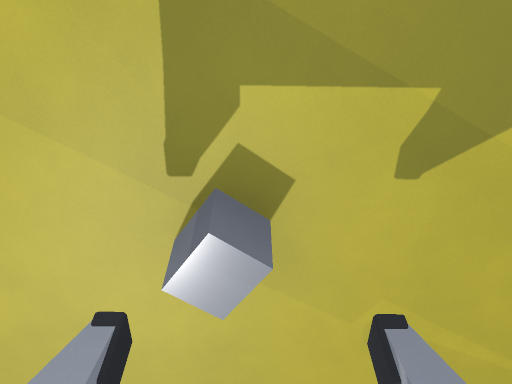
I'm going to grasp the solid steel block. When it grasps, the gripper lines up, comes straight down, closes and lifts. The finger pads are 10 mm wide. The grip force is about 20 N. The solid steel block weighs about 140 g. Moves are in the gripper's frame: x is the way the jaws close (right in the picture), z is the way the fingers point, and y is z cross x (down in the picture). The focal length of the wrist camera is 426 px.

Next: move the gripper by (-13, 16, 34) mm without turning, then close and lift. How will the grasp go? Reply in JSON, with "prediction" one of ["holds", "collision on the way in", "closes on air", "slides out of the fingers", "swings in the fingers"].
{"prediction": "slides out of the fingers"}

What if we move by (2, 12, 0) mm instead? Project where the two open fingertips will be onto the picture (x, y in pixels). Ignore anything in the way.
(142, 356) and (369, 357)

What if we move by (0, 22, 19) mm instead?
(152, 326) and (347, 328)

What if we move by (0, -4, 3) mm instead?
(130, 310) and (369, 312)
